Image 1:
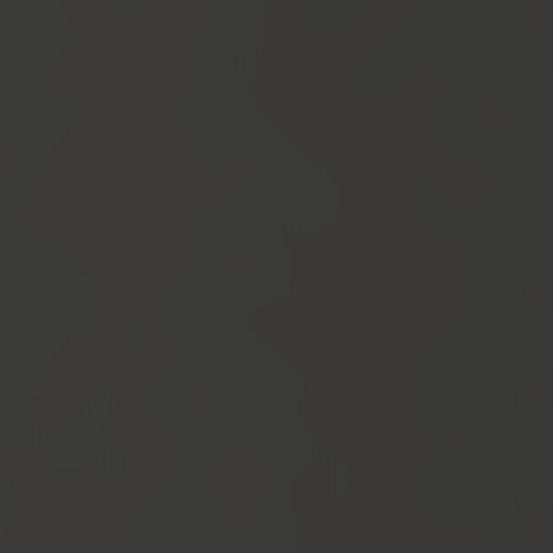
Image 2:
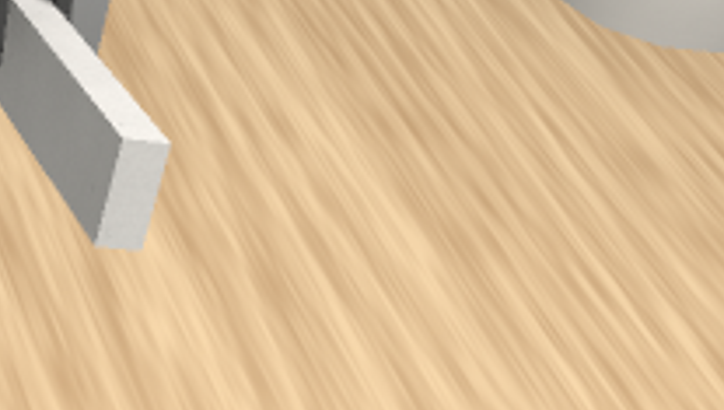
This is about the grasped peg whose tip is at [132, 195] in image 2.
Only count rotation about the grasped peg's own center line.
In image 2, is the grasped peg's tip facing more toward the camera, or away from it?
toward
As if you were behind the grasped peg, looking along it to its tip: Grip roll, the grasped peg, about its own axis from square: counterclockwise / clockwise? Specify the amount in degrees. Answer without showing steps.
counterclockwise, 5°
